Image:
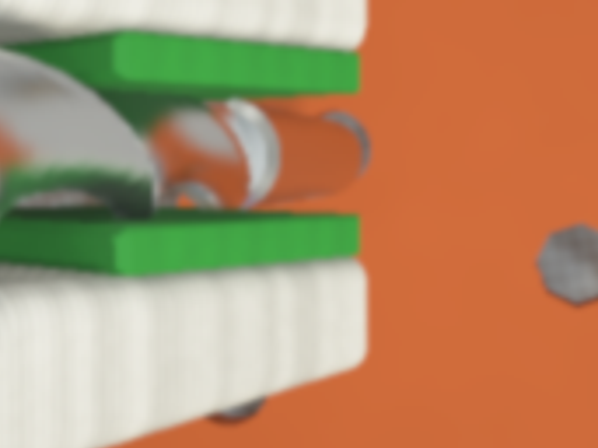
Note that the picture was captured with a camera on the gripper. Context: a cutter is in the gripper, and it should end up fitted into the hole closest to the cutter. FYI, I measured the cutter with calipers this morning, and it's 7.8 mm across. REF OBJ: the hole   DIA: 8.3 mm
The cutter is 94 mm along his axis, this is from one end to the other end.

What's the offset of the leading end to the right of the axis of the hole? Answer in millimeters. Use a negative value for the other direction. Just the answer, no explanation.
0.5
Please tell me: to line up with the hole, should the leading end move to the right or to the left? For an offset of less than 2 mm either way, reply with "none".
none
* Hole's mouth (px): x=332, y=149
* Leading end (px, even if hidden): x=325, y=157
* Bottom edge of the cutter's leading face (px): x=325, y=188
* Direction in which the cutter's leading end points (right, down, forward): [0.25, -0.01, 0.97]
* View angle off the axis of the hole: 10 degrees
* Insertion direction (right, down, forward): [0.26, -0.01, 0.96]
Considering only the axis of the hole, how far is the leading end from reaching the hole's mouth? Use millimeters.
Can't tell exactly when looking along the axis: probably 3 to 17 mm. A look from the side would settle it.
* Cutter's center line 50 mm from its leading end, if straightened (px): x=180, y=157
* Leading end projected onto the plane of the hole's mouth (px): x=336, y=157
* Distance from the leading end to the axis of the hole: 1.0 mm
